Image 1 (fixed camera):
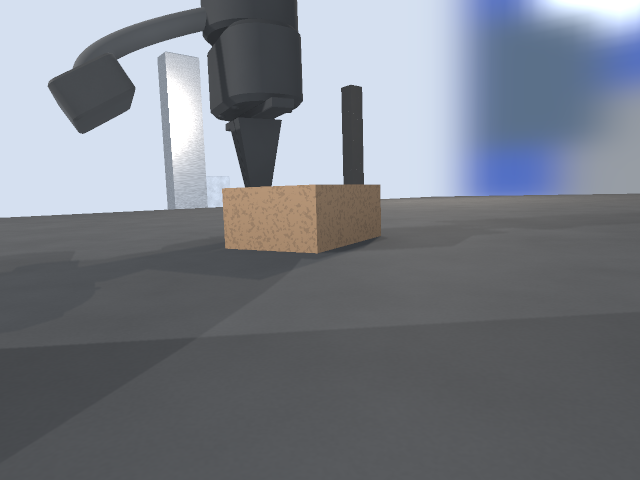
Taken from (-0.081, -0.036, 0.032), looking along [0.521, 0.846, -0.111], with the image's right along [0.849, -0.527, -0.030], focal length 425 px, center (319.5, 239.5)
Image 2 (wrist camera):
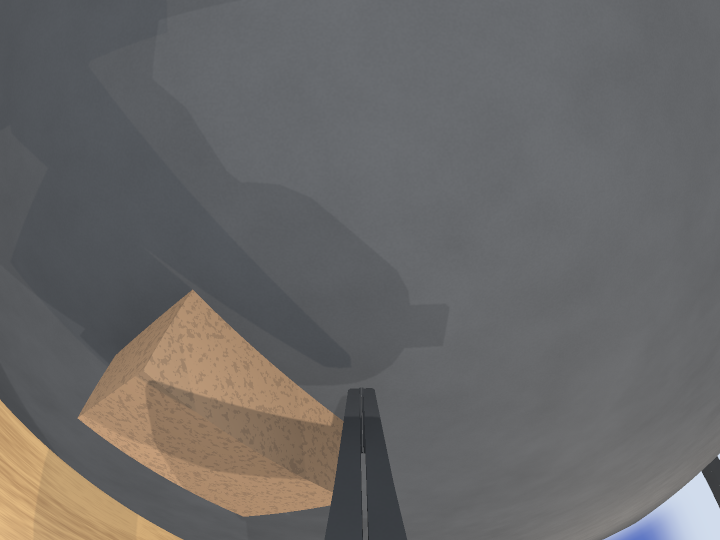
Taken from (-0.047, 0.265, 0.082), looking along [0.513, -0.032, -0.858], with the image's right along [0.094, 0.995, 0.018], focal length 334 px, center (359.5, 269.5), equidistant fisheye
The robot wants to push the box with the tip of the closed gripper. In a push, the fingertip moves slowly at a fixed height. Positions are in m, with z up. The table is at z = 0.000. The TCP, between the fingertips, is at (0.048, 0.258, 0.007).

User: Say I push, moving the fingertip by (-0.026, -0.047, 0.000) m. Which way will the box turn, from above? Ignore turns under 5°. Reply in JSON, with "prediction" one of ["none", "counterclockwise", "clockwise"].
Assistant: {"prediction": "counterclockwise"}

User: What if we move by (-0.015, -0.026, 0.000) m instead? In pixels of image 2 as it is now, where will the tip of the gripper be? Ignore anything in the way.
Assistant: (280, 368)
